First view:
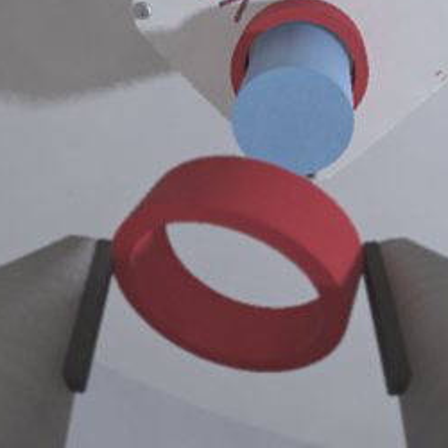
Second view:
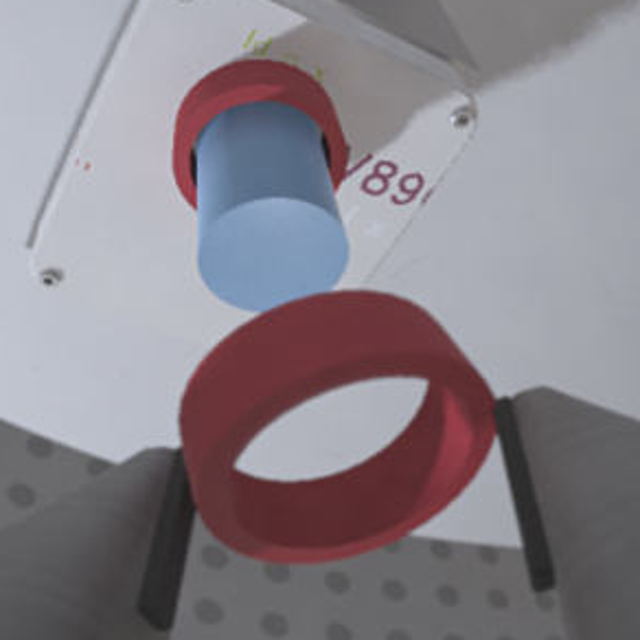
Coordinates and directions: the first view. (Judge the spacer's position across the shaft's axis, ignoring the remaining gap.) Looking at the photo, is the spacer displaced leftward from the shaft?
Yes
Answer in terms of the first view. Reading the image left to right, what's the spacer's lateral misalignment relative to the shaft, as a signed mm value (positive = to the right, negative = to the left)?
-3.0 mm
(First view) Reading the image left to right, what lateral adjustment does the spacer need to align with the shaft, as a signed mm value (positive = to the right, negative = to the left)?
+3.0 mm
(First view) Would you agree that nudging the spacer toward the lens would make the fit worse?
No
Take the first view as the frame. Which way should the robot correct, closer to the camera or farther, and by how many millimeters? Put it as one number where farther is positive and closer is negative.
-5.1 mm
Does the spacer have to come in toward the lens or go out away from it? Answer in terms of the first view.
in
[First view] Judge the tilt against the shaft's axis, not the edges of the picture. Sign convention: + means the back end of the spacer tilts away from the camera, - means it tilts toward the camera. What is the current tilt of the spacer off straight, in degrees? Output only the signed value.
+7
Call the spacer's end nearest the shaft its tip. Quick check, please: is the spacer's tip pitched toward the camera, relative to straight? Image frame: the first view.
Yes
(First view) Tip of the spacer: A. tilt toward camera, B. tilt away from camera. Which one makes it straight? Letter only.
B
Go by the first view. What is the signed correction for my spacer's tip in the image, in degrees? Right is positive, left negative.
-11°
